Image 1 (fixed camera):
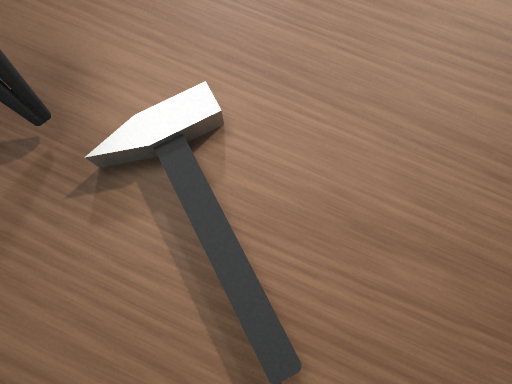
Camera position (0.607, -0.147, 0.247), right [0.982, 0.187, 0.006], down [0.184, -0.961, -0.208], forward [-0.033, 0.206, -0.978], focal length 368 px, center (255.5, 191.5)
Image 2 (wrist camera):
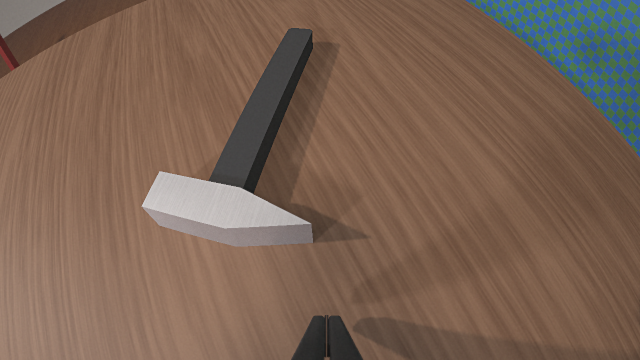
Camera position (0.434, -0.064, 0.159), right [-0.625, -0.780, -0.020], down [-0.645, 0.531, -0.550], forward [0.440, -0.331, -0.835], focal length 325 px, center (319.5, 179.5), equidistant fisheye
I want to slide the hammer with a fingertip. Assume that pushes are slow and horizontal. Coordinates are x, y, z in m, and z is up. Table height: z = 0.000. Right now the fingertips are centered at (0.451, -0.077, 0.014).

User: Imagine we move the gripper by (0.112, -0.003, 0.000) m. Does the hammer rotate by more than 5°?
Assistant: Yes

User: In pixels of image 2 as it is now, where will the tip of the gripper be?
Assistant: (209, 159)

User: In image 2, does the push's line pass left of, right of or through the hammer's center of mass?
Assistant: Right of it
